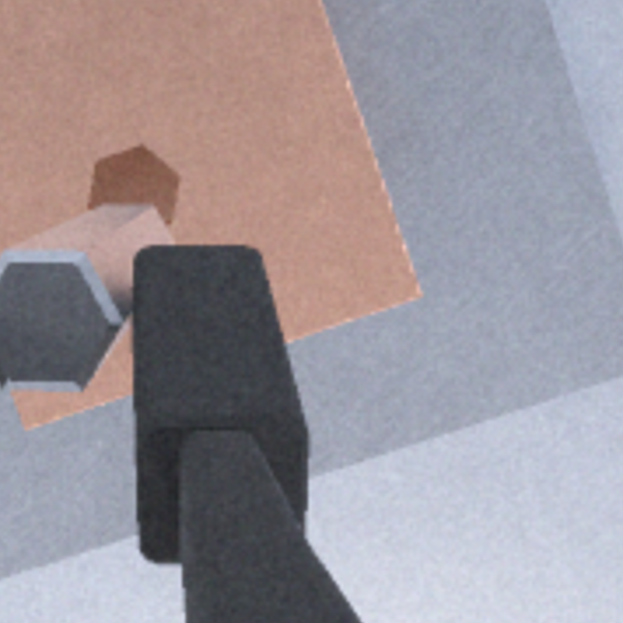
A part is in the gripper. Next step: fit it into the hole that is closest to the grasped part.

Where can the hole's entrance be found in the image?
(134, 192)
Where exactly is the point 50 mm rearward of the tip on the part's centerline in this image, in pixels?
(76, 292)
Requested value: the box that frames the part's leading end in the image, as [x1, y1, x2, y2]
[89, 211, 168, 286]
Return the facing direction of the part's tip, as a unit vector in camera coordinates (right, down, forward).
[0.10, 0.00, 1.00]
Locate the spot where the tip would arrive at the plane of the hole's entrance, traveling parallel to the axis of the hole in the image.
(135, 186)
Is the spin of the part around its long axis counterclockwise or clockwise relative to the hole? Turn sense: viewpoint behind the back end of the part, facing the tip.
Clockwise
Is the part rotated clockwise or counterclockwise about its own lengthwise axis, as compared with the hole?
Clockwise
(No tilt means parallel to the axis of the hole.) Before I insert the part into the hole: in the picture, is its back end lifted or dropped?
Lifted
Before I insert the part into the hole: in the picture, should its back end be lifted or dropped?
Dropped
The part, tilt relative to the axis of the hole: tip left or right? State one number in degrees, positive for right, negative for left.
3.6
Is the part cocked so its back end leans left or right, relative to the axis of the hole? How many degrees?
Left, 3.6 deg
